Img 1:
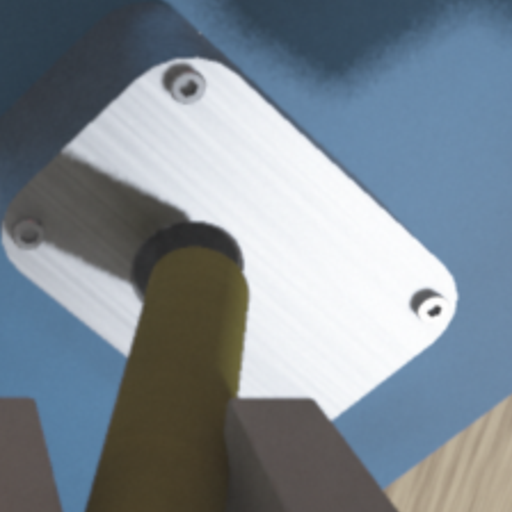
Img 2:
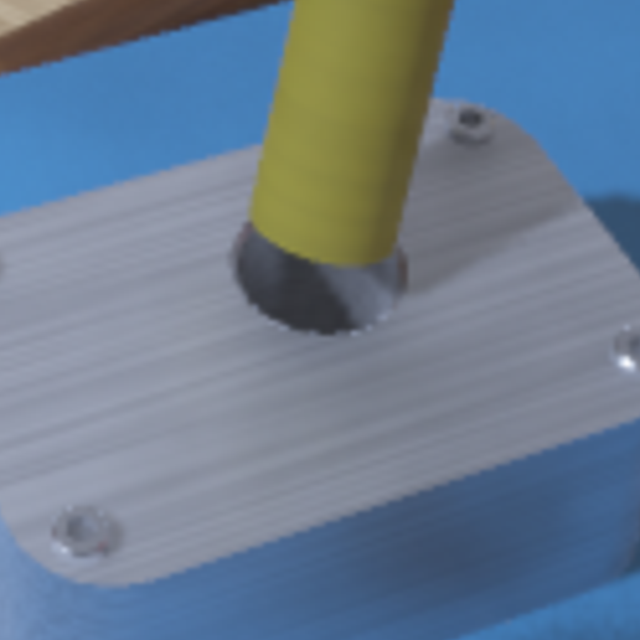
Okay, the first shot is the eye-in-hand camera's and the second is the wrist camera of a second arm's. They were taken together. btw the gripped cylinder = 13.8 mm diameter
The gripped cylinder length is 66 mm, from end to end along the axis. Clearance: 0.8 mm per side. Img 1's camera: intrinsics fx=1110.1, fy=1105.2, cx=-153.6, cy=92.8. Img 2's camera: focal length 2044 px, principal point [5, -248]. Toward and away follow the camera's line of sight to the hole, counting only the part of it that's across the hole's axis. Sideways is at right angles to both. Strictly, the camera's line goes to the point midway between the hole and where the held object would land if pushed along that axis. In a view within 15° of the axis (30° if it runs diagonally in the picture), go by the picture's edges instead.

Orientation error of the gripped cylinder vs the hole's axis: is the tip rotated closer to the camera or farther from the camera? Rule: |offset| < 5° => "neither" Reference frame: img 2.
Closer
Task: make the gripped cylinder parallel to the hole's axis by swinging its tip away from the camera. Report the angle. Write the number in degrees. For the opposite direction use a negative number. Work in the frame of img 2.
21
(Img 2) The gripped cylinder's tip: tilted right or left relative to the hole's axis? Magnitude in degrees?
7° left
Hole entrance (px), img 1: [187, 270]
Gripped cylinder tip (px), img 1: [198, 290]
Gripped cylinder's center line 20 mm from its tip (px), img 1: [183, 368]
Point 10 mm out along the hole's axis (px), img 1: [207, 308]
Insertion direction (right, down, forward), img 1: [0.00, -0.38, 0.93]
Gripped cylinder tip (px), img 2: [321, 226]
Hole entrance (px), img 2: [318, 264]
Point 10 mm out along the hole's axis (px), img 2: [325, 191]
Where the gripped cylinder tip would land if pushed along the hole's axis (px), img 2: [318, 265]
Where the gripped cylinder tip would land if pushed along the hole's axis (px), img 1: [188, 270]
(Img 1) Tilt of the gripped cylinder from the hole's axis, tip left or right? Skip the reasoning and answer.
Right
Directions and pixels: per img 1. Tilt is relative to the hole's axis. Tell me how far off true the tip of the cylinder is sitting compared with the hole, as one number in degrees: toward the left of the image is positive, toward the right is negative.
-19°
